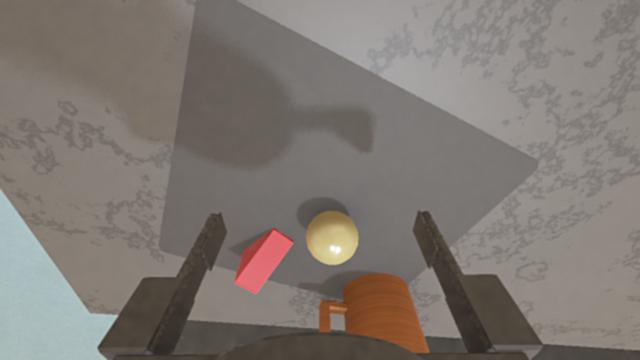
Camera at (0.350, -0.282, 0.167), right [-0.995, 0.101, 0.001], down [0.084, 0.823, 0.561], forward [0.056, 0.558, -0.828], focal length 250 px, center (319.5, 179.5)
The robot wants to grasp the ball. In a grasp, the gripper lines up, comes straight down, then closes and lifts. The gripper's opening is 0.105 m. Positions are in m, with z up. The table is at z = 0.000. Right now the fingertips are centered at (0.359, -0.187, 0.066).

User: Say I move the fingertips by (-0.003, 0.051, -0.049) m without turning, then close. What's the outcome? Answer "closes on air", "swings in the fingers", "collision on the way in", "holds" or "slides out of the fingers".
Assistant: holds

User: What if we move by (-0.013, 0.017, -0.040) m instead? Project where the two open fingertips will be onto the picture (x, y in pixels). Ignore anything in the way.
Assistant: (266, 200) and (412, 198)

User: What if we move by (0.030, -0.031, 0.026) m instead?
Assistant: (107, 217) and (368, 214)

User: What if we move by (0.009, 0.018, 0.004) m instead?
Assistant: (216, 251) and (397, 249)

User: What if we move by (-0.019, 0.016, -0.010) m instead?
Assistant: (267, 227) and (437, 225)

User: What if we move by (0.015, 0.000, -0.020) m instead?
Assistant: (211, 201) and (379, 199)

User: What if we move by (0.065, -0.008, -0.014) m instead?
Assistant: (121, 205) and (297, 203)

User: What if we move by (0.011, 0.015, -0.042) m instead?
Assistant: (234, 198) and (378, 196)

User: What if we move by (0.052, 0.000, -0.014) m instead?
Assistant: (148, 213) and (320, 211)
